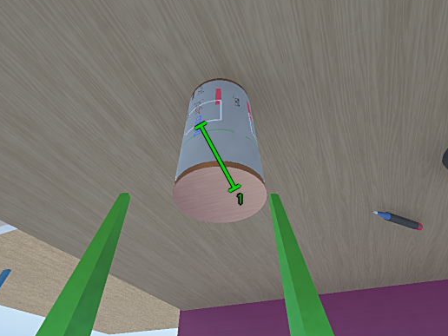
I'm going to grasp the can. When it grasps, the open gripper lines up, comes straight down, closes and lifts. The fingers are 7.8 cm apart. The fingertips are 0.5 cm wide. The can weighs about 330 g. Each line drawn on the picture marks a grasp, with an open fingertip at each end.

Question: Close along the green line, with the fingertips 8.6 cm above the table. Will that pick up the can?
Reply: Yes
